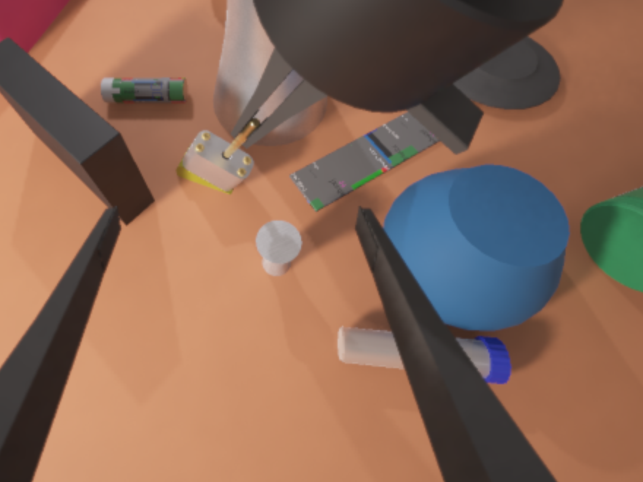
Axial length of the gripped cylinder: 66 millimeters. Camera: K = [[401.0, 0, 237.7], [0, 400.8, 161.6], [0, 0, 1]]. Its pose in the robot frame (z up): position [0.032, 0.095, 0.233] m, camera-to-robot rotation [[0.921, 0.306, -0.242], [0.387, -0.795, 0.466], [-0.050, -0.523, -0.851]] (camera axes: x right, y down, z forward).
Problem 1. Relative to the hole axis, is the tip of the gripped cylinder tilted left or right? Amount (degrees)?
6 degrees right
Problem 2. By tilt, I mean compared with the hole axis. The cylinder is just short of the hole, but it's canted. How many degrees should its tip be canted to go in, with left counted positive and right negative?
+6°
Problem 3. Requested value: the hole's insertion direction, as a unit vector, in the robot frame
[-0.43, 0.00, -0.90]
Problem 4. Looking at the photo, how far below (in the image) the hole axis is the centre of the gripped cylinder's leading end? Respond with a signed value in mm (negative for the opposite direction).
+0.6
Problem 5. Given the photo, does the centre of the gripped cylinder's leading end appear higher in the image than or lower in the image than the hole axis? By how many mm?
0.6 mm lower
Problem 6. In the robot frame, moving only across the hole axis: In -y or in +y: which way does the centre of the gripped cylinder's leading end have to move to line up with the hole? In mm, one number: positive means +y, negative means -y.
+0.8
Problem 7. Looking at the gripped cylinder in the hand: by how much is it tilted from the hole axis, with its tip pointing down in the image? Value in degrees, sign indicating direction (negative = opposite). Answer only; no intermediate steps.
-7
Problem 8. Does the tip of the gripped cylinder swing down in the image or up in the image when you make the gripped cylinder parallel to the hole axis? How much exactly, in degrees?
7 degrees down
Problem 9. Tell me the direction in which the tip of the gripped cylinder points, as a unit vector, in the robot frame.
[-0.38, 0.16, -0.91]
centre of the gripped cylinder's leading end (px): [227, 154]
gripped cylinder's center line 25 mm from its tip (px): [236, 143]
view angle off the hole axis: 29 degrees
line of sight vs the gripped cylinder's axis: 20 degrees
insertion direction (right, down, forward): [-0.35, 0.34, 0.87]
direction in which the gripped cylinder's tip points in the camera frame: [-0.25, 0.23, 0.94]
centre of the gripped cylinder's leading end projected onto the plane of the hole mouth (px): [225, 155]
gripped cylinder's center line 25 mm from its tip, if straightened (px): [240, 139]
